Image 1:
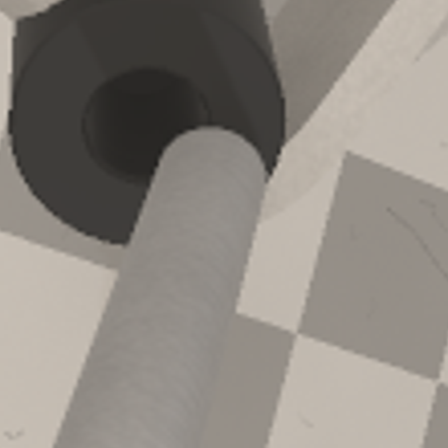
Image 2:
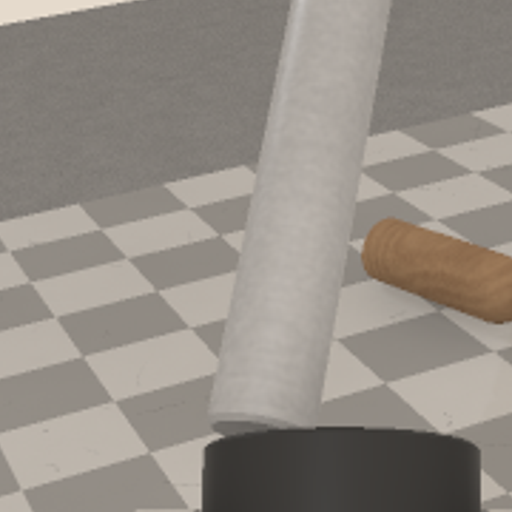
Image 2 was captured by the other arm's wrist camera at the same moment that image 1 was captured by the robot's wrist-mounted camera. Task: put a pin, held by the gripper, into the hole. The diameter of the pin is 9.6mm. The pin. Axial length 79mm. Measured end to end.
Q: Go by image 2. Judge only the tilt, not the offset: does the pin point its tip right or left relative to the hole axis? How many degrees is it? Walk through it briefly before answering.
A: Tip at [259, 435]
30 mm back along its center line: [317, 127]
If it were straight, that would be at [264, 110]
The difference has a component of 52.8 px right
At about 10.74 px/mm, that's 52.8 / 10.74 = 4.9 mm
Its back end leans asin(4.9 / 30) = 9° that way, so its tip points left
Answer: left, 9 degrees
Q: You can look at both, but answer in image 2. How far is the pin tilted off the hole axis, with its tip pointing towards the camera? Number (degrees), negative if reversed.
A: 5
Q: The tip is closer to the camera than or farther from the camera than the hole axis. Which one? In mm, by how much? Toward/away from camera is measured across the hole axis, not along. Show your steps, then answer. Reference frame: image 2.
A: Image 2: tip at [259, 435], hole at [341, 448]
Image 1: tip at [212, 176], hole at [147, 126]
Let g be the gap along the axis, d the offset away from image 2's camera, and s the offset to the right in image 2
s ≈ -7.2 mm
In image 2 it looks 1.1 mm out along the axis: 0.99 g - 0.14 d = 1.1
In image 1 it looks 5.3 mm across the axis (right is positive): -0.77 d - 0.63 s = 5.3
Solving: g = 1.0 mm, d = -1.0 mm
Answer: closer, 1.0 mm
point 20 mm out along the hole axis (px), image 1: [156, 232]
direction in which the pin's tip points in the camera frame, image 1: [0.19, -0.34, 0.92]
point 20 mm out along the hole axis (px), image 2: [341, 228]
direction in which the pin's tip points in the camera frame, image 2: [-0.16, 0.91, -0.37]
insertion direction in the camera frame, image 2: [0.00, 0.96, -0.28]
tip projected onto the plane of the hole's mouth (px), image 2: [259, 446]
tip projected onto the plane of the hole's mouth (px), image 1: [212, 171]
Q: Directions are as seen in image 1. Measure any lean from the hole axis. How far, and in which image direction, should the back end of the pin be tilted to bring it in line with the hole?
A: 10° to the right
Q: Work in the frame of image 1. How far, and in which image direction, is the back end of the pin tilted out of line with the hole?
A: 10° to the left
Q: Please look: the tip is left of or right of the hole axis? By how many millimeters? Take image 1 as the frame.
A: right, 5.2 mm
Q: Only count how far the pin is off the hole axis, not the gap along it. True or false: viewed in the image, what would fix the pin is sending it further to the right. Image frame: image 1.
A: False
